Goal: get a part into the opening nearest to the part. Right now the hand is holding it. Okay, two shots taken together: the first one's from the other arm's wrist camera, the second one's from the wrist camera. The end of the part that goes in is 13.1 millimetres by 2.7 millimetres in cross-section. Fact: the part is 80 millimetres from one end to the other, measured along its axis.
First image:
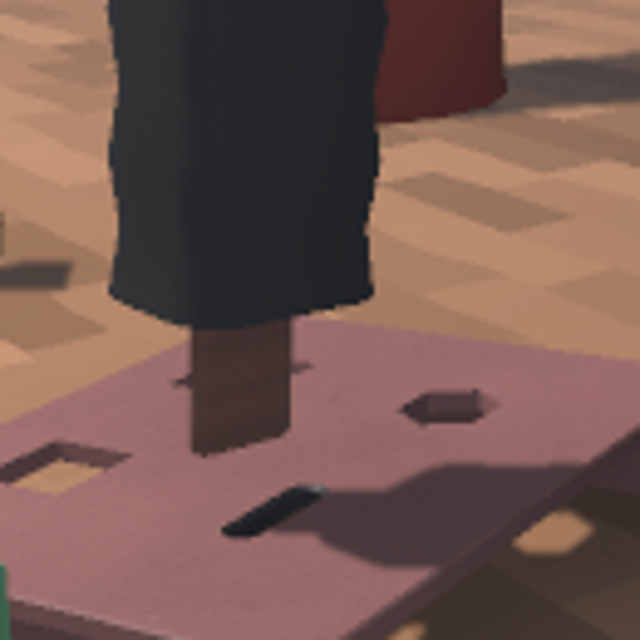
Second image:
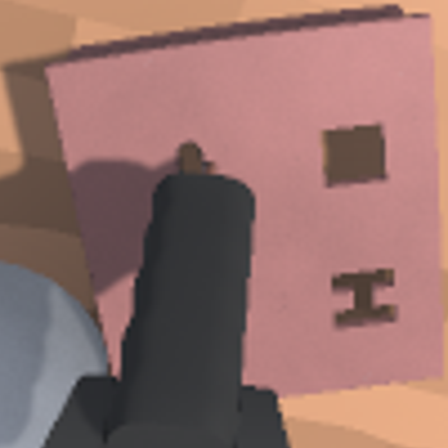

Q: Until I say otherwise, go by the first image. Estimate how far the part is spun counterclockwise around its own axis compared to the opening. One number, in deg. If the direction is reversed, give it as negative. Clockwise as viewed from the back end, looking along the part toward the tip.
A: -11
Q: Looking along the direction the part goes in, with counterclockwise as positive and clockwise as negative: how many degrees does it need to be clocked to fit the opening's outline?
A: 11°
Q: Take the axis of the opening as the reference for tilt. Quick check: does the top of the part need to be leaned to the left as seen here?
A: Yes.
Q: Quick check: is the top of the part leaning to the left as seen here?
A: No.
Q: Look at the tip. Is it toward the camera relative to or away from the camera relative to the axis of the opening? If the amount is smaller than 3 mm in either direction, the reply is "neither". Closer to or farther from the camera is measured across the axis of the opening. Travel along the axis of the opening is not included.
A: neither
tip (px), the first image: (240, 442)
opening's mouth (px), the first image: (276, 510)
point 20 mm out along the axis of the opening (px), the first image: (253, 335)
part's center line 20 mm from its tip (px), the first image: (244, 262)
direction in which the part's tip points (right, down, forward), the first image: [-0.09, 0.91, 0.41]
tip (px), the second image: (208, 187)
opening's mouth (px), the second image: (193, 176)
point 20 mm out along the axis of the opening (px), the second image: (195, 221)
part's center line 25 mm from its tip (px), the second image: (198, 260)
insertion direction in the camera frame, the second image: [-0.02, -0.60, 0.80]
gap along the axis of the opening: 8 mm
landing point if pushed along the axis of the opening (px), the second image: (207, 170)
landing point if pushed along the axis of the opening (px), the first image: (249, 509)
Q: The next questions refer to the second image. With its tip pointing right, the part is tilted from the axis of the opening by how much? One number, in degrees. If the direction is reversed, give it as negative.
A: 7
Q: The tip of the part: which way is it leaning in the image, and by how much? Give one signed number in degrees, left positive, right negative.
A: -7°
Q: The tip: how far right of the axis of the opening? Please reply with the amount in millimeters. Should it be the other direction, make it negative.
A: 3
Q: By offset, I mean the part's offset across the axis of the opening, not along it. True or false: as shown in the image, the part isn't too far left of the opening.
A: True
